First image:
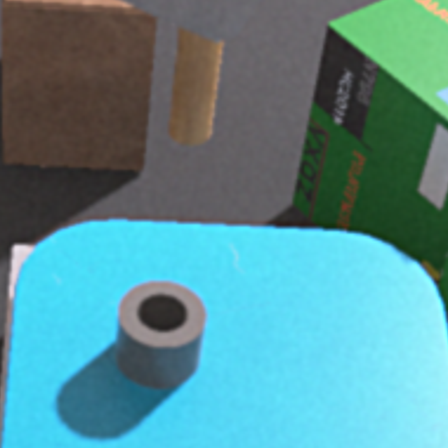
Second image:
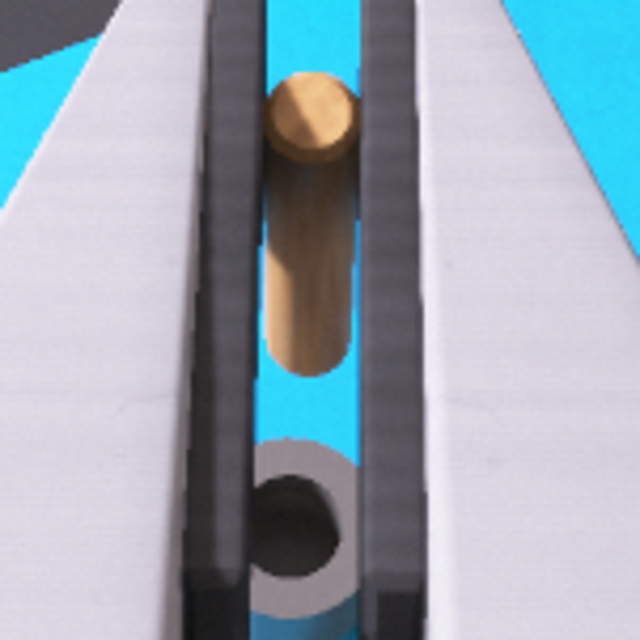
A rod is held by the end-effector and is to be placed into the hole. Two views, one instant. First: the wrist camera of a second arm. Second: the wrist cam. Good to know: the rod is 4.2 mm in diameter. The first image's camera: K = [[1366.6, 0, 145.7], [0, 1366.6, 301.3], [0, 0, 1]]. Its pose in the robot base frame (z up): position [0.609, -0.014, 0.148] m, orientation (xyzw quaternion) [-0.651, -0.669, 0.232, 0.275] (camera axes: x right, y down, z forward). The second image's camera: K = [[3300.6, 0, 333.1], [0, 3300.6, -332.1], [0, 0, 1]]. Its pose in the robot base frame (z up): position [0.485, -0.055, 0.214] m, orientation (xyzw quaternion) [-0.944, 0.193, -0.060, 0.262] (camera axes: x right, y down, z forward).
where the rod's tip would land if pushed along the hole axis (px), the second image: (306, 509)
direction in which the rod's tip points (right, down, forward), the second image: [-0.01, 0.52, 0.86]
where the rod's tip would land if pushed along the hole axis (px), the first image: (167, 321)

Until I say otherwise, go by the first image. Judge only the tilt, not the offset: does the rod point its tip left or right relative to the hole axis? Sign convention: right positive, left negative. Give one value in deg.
0

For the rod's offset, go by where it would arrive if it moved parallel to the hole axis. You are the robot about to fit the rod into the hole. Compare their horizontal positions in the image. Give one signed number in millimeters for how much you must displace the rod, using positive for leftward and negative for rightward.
+0.6 mm
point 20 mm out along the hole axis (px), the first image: (176, 184)
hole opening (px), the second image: (289, 526)
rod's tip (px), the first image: (188, 135)
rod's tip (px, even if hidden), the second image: (308, 339)
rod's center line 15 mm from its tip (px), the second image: (310, 224)
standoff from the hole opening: 27.9 mm
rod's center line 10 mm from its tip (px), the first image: (198, 53)

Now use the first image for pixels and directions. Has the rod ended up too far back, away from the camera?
No

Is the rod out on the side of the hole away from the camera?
No
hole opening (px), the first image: (162, 312)

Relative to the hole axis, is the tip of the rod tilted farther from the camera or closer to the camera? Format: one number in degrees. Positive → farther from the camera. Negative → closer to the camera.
0

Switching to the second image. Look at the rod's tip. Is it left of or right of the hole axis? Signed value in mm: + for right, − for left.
0.9
